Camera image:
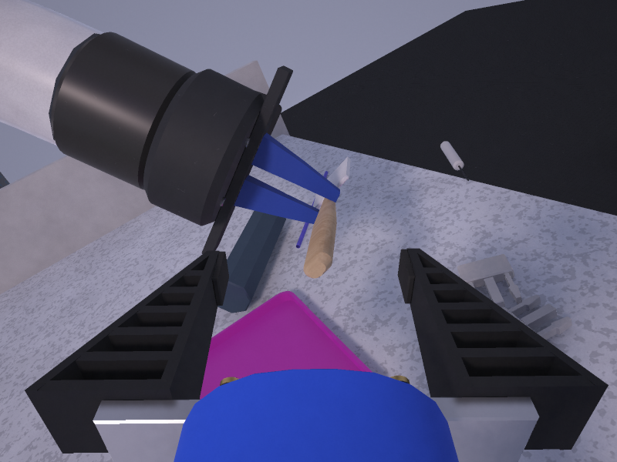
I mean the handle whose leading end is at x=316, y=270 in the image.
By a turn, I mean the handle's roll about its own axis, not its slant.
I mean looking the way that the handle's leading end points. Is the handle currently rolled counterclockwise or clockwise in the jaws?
Counterclockwise
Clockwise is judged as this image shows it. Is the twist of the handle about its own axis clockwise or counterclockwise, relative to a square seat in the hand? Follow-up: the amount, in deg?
Clockwise, 16 deg
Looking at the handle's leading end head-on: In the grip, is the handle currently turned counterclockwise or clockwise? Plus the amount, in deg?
Clockwise, 16 deg
